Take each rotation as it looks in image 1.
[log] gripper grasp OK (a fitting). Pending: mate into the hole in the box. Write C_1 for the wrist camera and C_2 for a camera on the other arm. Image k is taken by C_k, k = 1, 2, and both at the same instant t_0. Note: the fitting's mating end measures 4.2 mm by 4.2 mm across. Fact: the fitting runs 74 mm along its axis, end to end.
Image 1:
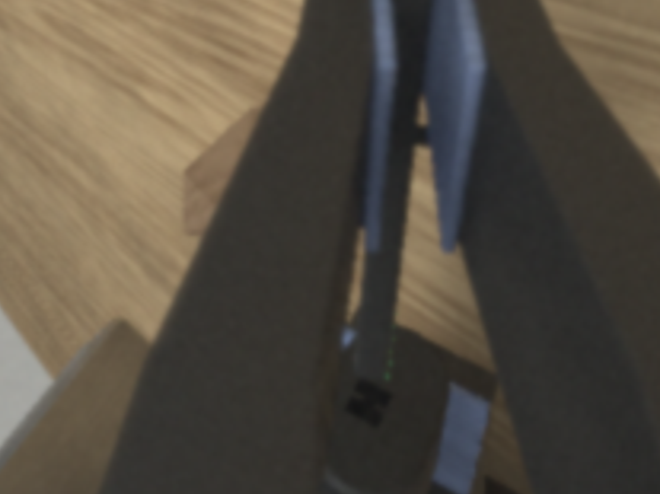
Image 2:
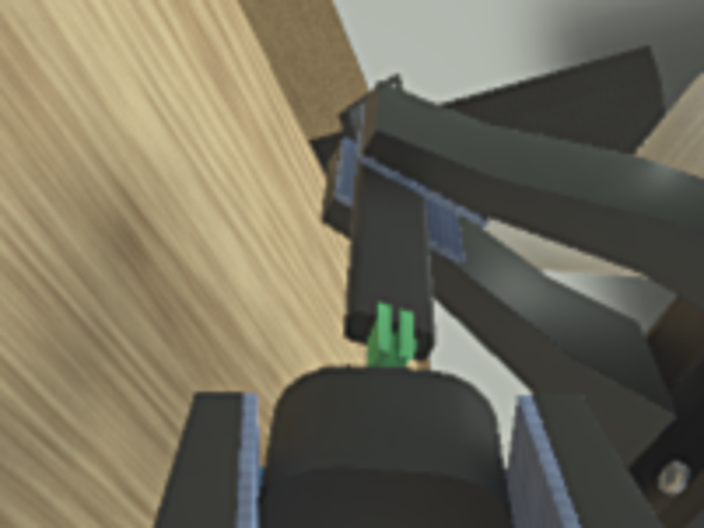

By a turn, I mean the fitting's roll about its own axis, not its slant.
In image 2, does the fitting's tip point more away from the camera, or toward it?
toward
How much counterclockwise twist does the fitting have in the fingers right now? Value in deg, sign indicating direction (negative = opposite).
-11
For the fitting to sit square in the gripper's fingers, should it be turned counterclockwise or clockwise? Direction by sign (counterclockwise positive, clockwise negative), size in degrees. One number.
11
